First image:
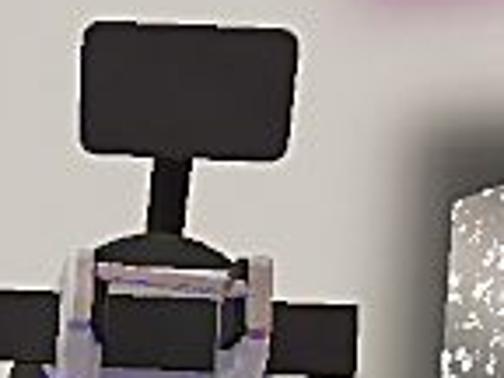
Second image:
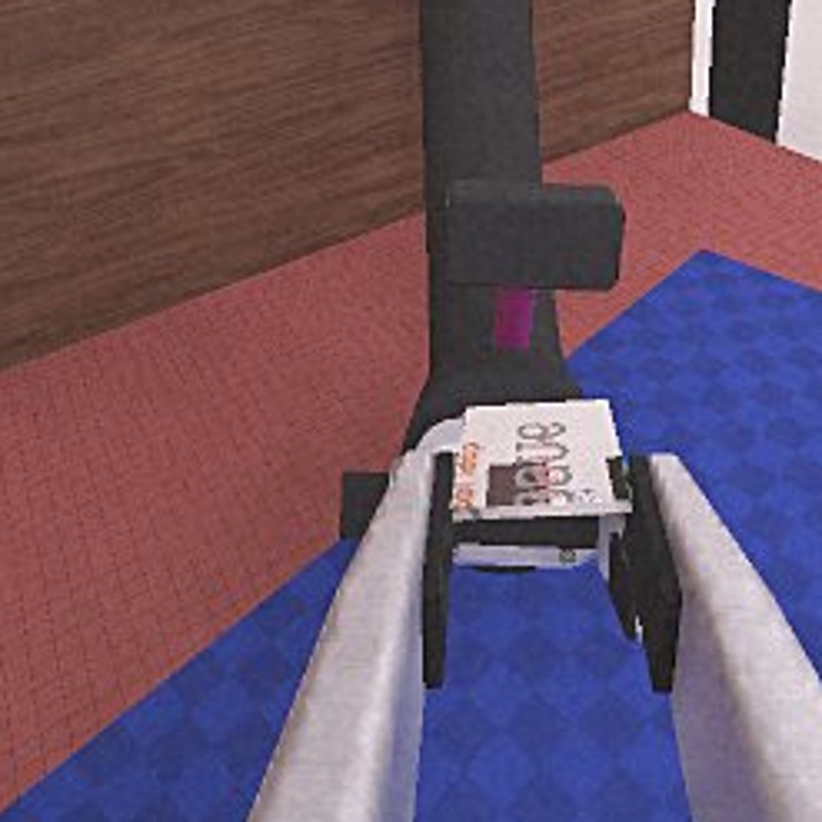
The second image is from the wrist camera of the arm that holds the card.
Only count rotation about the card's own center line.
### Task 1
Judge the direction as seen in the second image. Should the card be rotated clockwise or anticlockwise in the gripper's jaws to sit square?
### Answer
clockwise
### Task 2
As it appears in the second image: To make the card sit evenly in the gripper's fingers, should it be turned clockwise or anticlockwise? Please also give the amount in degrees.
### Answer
5 degrees clockwise
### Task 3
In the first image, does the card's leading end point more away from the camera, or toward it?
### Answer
toward
